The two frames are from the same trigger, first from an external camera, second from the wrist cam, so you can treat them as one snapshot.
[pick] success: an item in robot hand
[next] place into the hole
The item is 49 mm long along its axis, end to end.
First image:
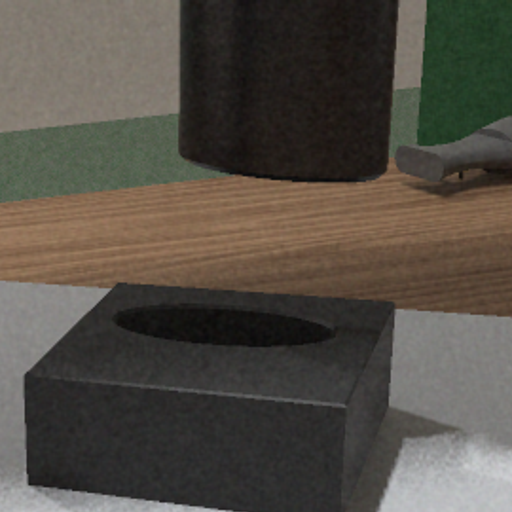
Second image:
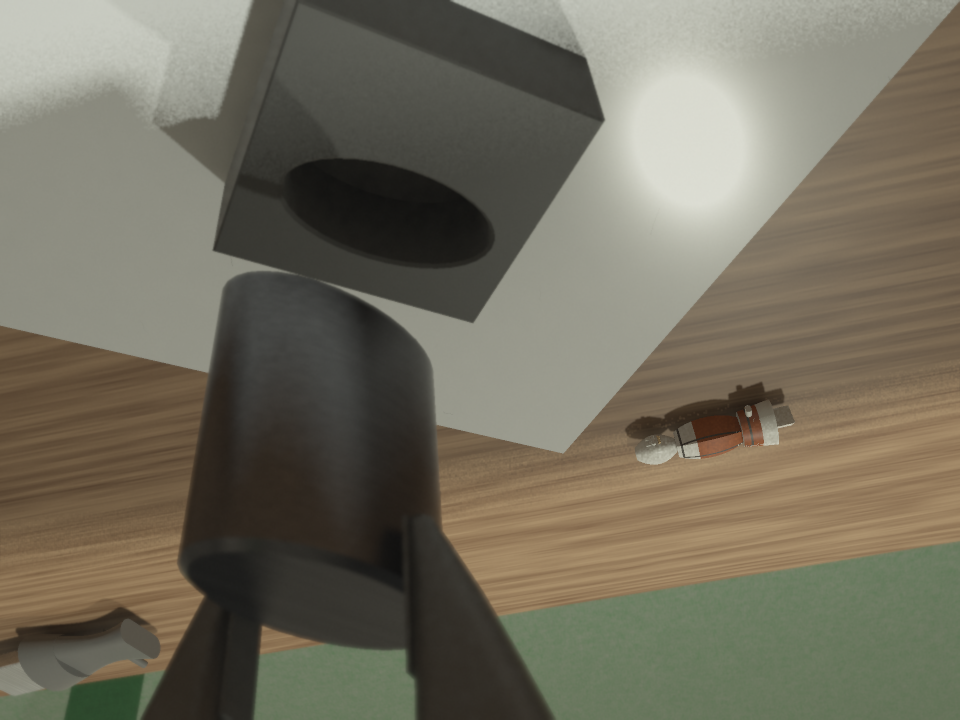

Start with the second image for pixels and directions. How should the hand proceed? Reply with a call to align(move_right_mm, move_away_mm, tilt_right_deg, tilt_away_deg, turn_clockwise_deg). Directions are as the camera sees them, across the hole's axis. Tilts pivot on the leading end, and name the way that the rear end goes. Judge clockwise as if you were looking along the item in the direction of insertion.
align(9.6, -2.4, 0, 0, -20)
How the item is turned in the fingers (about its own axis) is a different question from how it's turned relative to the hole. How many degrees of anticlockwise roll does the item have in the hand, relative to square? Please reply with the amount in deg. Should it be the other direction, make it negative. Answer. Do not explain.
25
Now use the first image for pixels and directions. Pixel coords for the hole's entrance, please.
[222, 324]
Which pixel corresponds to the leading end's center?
[278, 166]
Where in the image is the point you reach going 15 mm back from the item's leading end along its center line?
[281, 81]
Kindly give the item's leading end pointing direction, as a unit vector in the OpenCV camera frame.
[0.06, 0.91, 0.41]
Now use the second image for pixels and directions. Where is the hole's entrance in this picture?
[390, 216]
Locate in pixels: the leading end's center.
[333, 335]
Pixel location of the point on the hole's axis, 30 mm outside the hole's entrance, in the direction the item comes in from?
[392, 332]
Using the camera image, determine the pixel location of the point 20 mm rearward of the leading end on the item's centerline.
[329, 430]
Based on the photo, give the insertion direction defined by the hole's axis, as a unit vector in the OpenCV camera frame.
[-0.08, -0.74, 0.67]
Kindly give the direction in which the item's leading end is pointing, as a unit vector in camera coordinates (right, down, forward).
[-0.08, -0.74, 0.67]
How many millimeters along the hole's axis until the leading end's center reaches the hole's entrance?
29 mm
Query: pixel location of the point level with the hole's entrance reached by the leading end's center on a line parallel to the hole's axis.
[338, 225]
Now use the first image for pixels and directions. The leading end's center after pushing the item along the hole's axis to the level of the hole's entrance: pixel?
[273, 318]
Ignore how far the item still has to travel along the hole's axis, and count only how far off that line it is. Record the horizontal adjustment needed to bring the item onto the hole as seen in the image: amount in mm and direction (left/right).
9 mm left
